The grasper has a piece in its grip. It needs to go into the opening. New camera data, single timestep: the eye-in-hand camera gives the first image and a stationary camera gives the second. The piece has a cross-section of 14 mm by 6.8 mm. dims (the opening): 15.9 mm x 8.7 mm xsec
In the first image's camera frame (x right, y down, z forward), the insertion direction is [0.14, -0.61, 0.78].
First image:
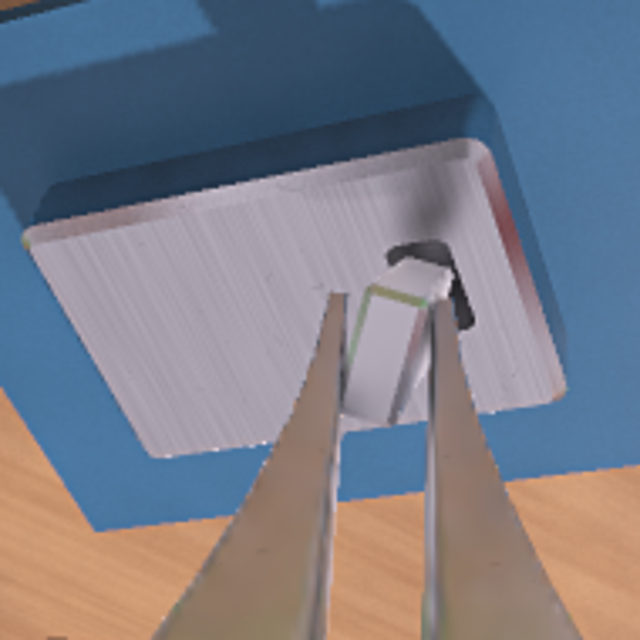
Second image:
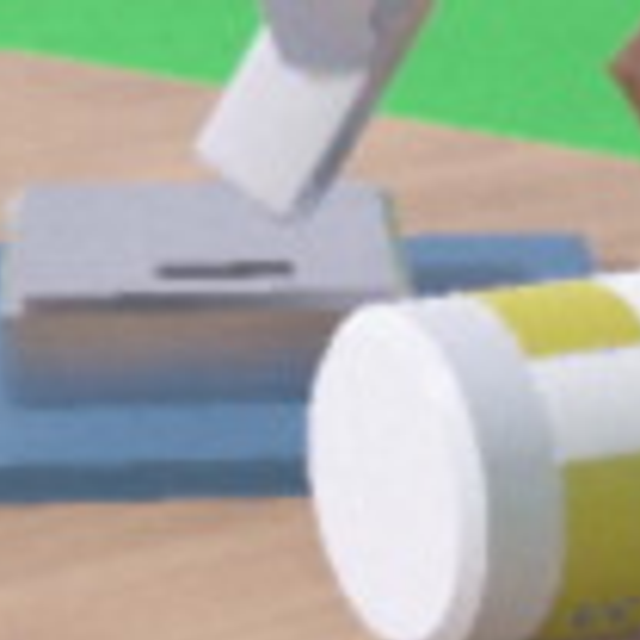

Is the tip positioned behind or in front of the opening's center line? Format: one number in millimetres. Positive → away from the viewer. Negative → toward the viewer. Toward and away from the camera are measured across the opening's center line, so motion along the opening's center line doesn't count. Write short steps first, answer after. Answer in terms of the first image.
The first image: tip at [414, 314], opening at [431, 288]
The second image: tip at [249, 189], opening at [225, 270]
Let g be the gap along the axis, d the offset away from the first image's camera, and s the offset to the right in the first image
s ≈ -1.6 mm
In the first image it looks 3.5 mm out along the axis: 0.64 g + 0.77 d + 0.01 s = 3.5
In the second image it looks 8.8 mm out along the axis: 0.98 g + 0.08 d - 0.18 s = 8.8
Solving: g = 8.9 mm, d = -2.8 mm
=> -2.8
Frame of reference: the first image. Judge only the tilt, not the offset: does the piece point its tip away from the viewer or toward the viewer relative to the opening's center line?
away
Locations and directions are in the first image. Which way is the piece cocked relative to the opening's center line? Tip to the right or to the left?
right
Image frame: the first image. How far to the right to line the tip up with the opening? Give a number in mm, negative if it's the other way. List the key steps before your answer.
Tip at [414, 314], opening at [431, 288]
Gap along the axis ≈ 8.9 mm
Pushed straight in, it lands at [421, 271]
Its miss has a component of 12.0 px to the left
Scale that way ≈ 7.53 px/mm
Offset = 12.0 / 7.53 = 1.6 mm
=> 1.6
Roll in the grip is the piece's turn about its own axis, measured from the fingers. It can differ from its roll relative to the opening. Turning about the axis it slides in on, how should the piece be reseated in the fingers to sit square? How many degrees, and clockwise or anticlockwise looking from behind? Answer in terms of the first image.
13 degrees anticlockwise
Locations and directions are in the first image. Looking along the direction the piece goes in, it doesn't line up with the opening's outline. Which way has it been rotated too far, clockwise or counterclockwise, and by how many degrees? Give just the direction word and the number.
clockwise 29
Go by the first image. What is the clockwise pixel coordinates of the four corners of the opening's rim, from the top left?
[381, 248], [445, 236], [478, 328], [417, 337]
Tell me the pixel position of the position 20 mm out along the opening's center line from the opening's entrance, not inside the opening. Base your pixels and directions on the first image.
[415, 392]
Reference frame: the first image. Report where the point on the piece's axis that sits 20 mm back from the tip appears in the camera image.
[396, 337]
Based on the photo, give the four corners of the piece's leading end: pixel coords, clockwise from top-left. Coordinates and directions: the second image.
[197, 157], [217, 155], [300, 221], [281, 224]
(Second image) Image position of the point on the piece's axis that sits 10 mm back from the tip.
[292, 115]
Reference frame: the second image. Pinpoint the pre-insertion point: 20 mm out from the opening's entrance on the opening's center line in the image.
[215, 89]
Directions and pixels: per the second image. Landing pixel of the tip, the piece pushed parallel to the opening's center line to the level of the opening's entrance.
[254, 269]
